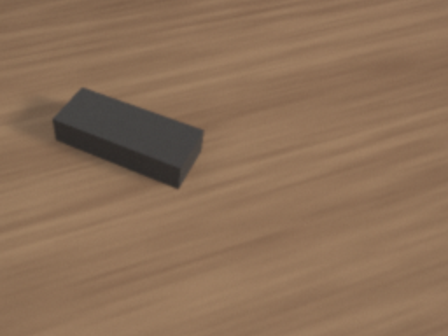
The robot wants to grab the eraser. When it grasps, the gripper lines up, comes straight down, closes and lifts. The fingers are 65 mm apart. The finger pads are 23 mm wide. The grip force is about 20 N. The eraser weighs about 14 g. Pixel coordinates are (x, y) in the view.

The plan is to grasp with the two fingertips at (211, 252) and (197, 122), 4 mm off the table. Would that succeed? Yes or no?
No
